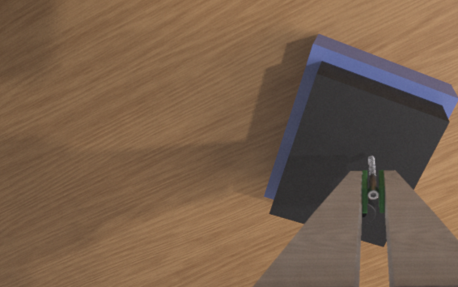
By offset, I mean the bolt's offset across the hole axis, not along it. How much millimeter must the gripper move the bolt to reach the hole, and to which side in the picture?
3.9 mm to the left
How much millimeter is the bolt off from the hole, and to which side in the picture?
3.9 mm to the right
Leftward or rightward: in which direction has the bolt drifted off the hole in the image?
Rightward
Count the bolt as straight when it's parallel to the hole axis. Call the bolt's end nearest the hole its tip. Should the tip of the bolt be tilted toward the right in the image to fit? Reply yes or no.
yes
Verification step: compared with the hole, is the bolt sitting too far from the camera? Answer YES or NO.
NO
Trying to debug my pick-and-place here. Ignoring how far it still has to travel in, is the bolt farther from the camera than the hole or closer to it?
Closer
